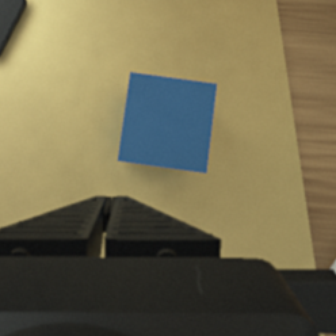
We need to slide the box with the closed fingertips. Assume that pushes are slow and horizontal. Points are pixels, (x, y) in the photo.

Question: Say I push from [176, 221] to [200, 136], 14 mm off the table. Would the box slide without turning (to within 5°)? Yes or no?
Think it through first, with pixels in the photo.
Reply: In the photo, it goes mostly up.
The center of mass is at [163, 125].
The push's line passes right of the center of mass.
Pushing up, right of the center of mass, turns it counterclockwise.
Answer: No
